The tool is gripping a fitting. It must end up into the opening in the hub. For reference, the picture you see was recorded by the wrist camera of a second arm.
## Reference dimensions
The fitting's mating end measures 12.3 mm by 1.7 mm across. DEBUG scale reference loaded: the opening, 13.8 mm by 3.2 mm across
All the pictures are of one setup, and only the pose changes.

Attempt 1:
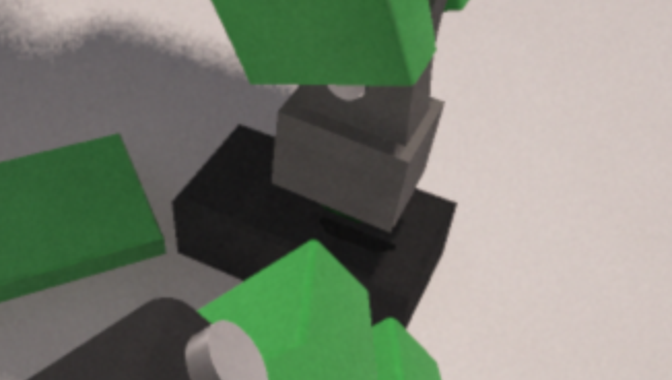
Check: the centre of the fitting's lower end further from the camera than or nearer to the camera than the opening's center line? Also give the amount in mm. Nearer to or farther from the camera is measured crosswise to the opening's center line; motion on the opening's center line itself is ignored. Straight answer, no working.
further, 1 mm

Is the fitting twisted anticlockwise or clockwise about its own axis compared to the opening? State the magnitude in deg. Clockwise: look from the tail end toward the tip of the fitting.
0°
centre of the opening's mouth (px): (355, 236)
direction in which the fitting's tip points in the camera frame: [-0.07, 0.66, 0.75]
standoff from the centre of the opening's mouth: 4 mm

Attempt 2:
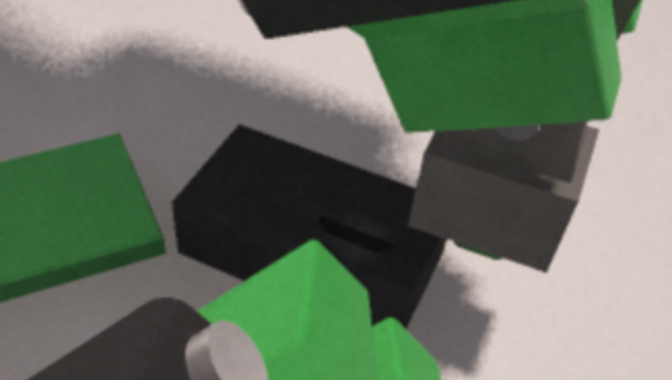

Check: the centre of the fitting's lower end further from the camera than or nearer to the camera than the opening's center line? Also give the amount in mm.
nearer, 3 mm

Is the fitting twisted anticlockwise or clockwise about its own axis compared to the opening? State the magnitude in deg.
anticlockwise, 2°
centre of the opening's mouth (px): (355, 236)
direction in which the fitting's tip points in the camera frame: [-0.01, 0.66, 0.75]
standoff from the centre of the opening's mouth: 7 mm

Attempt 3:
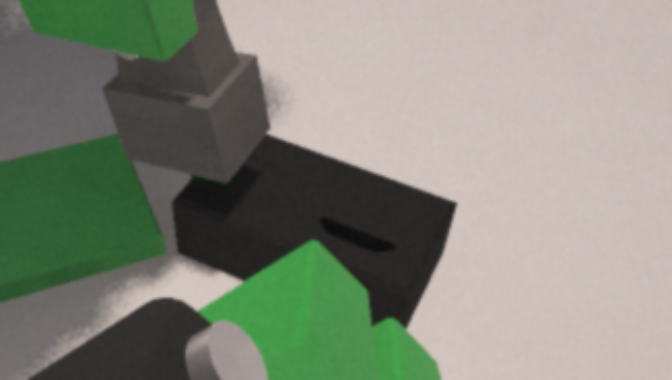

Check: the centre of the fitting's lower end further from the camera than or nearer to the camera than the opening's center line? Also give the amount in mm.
further, 11 mm

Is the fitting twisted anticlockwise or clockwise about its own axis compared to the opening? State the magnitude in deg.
0°
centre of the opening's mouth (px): (355, 236)
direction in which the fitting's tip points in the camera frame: [0.14, 0.71, 0.69]
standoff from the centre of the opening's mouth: 1 mm

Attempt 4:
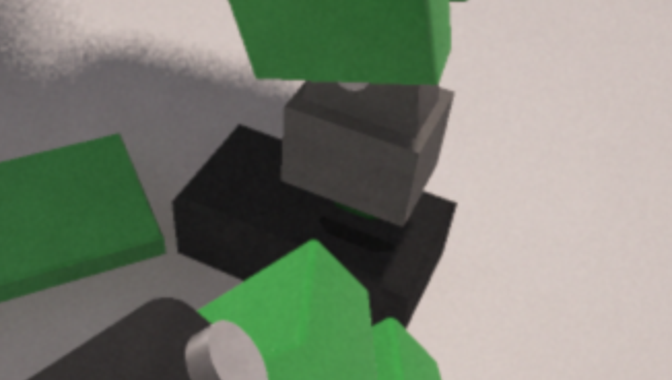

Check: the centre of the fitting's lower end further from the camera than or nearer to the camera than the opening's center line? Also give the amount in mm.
0 mm

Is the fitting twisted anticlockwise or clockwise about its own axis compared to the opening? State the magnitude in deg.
0°
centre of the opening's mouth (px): (355, 236)
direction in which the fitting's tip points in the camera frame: [-0.03, 0.67, 0.74]
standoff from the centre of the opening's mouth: 6 mm

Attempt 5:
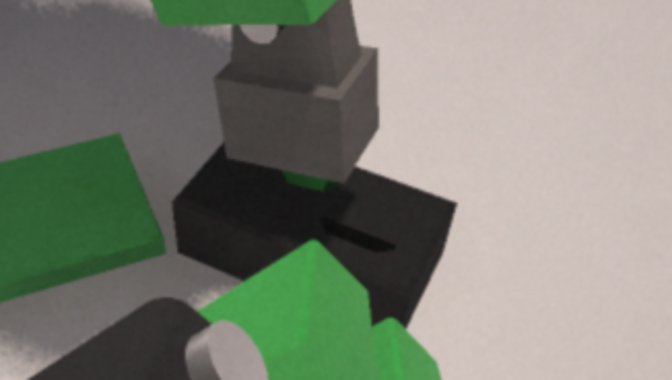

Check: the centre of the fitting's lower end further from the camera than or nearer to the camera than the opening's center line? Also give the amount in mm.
further, 4 mm

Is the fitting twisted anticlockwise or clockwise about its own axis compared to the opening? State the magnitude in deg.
anticlockwise, 2°
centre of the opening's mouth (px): (355, 236)
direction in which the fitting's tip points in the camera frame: [0.09, 0.75, 0.66]
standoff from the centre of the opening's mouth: 7 mm
